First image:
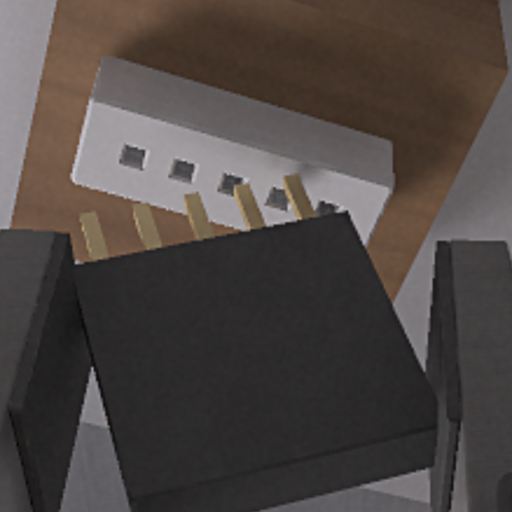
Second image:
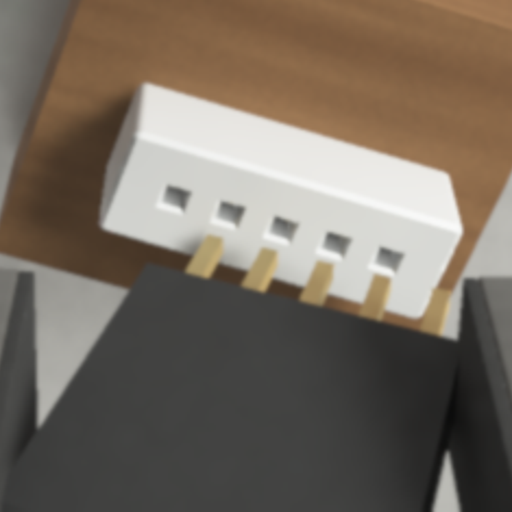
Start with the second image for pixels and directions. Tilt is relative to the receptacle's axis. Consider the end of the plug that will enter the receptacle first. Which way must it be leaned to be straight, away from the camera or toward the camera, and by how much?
Toward the camera, 8°
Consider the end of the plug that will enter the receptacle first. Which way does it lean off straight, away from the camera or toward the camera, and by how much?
Away from the camera, 8°
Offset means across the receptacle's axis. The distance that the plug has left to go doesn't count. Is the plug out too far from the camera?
Yes
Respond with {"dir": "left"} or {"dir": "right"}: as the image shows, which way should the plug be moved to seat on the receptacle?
{"dir": "left"}
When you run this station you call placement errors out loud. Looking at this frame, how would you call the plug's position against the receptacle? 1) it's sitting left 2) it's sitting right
2
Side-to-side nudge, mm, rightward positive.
-4 mm
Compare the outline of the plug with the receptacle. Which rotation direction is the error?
Counterclockwise
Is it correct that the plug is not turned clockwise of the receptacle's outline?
Yes
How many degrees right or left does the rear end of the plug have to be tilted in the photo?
18° right.
